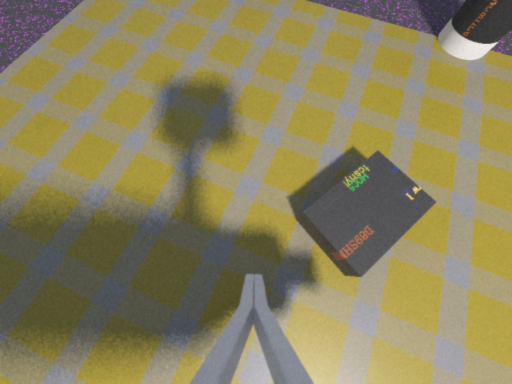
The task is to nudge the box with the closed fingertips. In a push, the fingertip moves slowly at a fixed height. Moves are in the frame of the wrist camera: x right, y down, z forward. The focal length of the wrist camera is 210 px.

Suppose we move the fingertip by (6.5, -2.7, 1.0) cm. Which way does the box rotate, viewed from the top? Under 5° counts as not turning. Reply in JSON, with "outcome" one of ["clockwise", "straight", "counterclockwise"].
{"outcome": "counterclockwise"}
